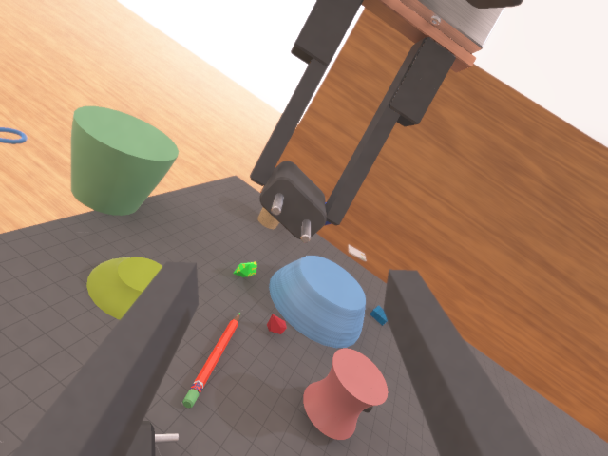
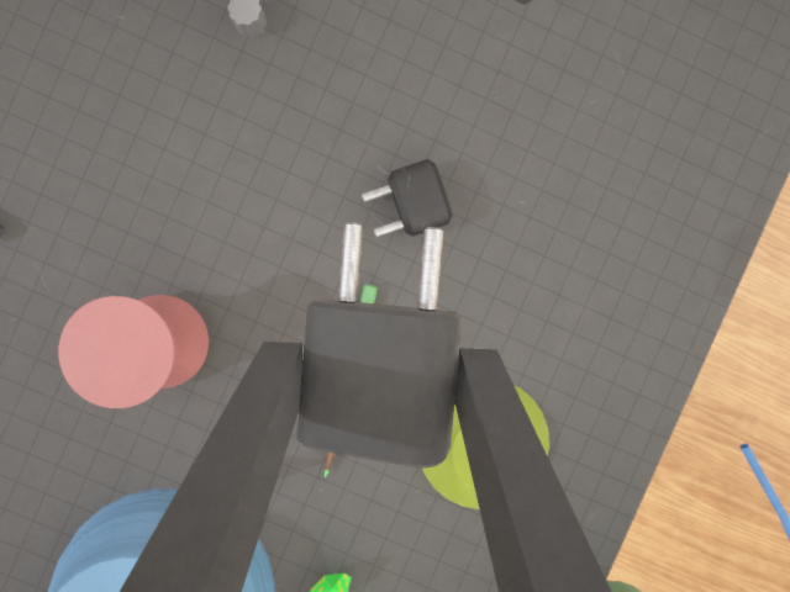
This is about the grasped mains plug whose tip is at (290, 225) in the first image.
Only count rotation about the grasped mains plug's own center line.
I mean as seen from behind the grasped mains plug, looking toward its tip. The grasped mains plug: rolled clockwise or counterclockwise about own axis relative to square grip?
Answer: counterclockwise
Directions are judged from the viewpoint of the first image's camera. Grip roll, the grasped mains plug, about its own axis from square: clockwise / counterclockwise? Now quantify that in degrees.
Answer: clockwise, 15.7°
